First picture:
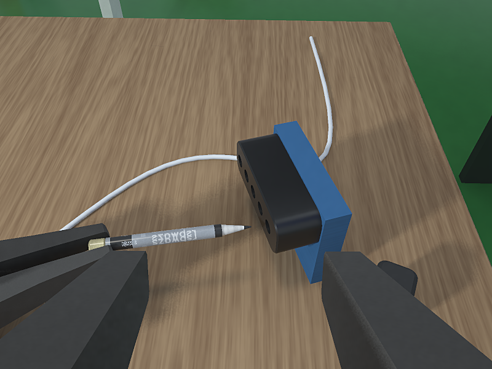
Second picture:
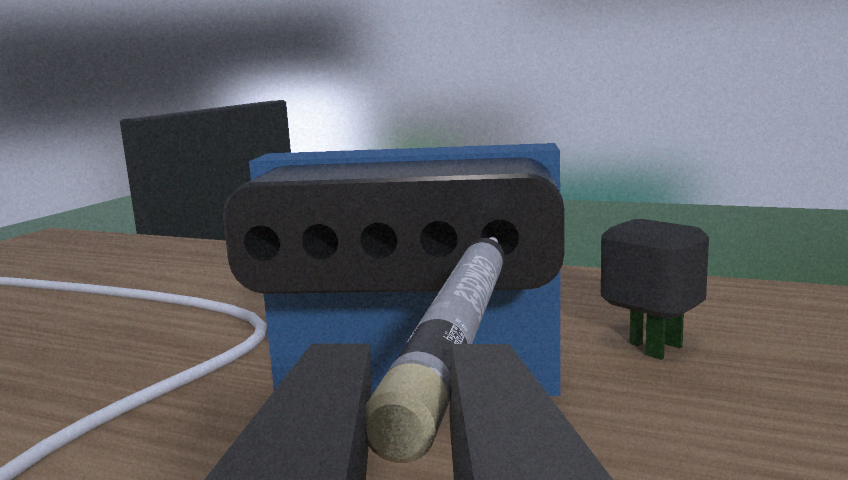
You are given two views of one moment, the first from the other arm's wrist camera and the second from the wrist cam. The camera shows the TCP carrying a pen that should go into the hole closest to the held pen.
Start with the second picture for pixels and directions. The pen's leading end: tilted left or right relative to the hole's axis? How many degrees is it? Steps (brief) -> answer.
Leading end at (494, 238)
50 mm back along its center line: (463, 298)
If it were straight, that would be at (495, 312)
The difference has a component of 32.0 px left
At about 5.87 px/mm, that's 32.0 / 5.87 = 5.5 mm
Its rear end leans asin(5.5 / 50) = 6° that way, so its leading end points right
Answer: Right, 6°

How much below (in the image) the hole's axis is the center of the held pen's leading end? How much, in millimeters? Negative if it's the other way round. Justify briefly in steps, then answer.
Leading end at (494, 238), hole at (499, 237)
Gap along the axis ≈ 10.8 mm
Pushed straight in, it lands at (494, 227)
Its miss has a component of 9.9 px up in the image
Scale that way ≈ 3.82 px/mm
Offset = 9.9 / 3.82 = 2.6 mm
Answer: -2.6
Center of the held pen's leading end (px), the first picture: (251, 226)
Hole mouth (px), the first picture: (267, 226)
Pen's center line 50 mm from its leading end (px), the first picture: (171, 236)
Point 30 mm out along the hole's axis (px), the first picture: (222, 237)
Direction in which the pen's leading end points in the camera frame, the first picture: [0.98, -0.11, 0.17]
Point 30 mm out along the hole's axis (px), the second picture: (501, 273)
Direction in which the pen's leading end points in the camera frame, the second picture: [0.20, -0.20, 0.96]
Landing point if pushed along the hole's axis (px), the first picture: (267, 222)
